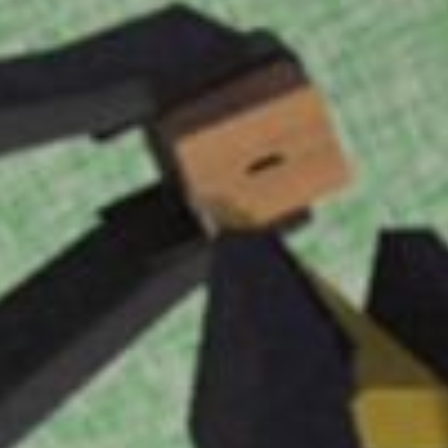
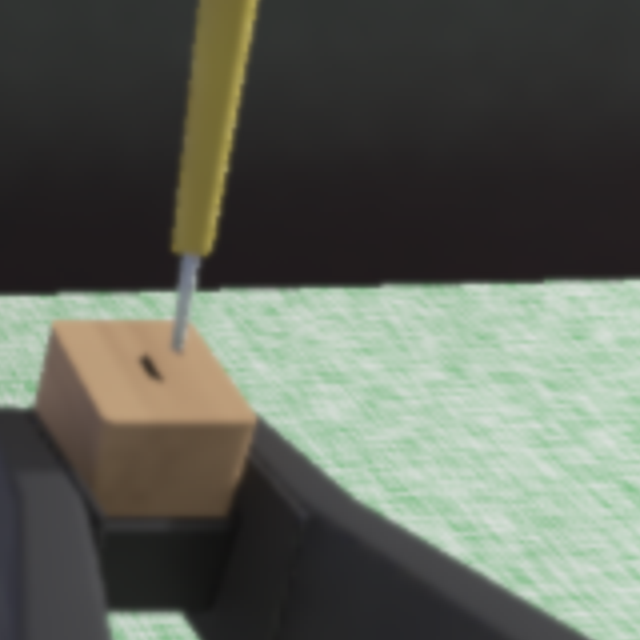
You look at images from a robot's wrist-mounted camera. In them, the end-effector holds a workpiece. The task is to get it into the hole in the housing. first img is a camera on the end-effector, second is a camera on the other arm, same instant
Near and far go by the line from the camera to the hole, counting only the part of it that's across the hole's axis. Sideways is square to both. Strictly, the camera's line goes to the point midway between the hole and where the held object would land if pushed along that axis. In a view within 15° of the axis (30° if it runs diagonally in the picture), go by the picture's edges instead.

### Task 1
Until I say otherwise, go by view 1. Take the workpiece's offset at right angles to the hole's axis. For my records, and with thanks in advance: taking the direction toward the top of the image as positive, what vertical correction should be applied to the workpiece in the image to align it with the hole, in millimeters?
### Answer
+1.8 mm
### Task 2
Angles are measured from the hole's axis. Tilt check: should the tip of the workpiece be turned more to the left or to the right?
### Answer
left
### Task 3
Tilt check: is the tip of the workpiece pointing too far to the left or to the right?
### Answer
right
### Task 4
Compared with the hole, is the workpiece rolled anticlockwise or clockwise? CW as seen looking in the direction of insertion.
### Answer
clockwise
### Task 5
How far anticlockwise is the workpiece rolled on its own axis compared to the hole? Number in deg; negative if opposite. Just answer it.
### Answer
-26
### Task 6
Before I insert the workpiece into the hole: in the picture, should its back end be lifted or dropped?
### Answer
Dropped
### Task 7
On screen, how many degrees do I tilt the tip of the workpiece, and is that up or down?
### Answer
5°, up
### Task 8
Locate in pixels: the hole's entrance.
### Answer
(264, 163)
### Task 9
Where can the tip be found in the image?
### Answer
(213, 199)
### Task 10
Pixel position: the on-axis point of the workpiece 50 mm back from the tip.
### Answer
(327, 332)
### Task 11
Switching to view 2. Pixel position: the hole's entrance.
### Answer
(149, 368)
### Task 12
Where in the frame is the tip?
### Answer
(178, 341)
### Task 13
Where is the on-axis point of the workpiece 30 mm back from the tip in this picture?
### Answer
(222, 42)
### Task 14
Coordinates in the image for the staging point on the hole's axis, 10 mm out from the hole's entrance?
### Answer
(172, 283)
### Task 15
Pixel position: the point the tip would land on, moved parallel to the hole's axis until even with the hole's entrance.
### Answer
(158, 416)
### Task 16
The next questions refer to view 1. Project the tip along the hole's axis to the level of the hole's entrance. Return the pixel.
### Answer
(195, 175)
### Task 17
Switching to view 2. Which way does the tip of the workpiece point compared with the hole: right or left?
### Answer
Right
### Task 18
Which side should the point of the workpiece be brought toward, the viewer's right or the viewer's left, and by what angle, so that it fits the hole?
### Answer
The viewer's left, 5°
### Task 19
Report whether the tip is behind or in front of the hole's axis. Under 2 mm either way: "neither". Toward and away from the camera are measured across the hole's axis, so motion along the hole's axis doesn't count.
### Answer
in front
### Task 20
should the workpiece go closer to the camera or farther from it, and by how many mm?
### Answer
farther from the camera, 8.6 mm
